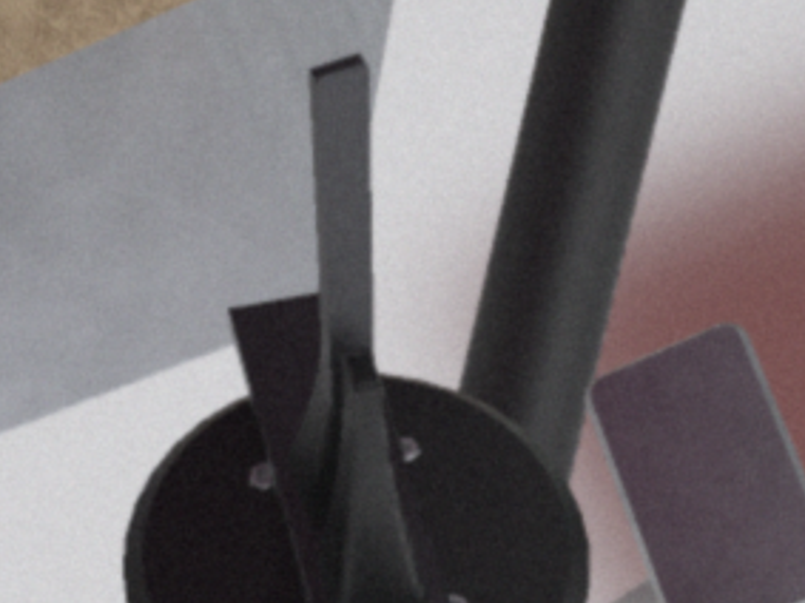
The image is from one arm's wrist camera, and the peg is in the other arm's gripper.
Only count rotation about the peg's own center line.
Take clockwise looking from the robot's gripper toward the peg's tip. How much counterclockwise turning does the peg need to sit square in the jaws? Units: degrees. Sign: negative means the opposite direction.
+11

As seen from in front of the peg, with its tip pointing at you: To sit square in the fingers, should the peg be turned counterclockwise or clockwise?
Clockwise

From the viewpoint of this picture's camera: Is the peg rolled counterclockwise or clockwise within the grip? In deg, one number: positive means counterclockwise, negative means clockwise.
+11
